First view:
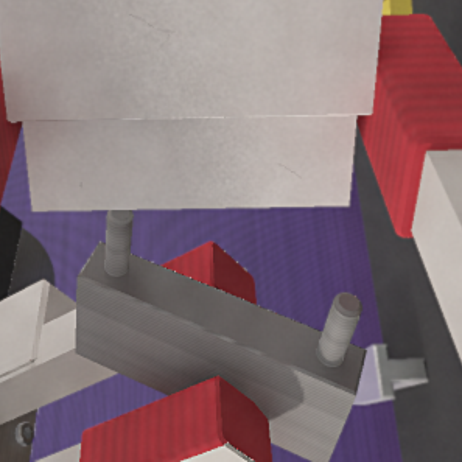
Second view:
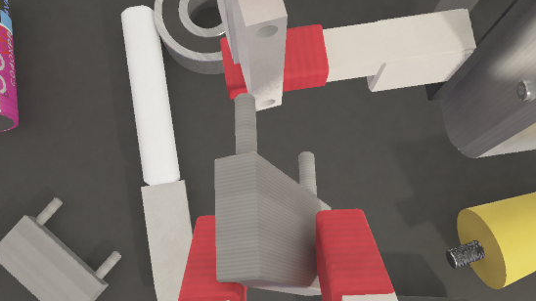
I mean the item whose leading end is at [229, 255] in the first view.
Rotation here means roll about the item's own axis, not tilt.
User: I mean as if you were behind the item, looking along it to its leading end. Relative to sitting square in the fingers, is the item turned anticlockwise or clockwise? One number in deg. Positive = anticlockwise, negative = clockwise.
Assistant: 23
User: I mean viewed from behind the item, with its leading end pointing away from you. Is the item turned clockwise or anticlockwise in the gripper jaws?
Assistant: Anticlockwise
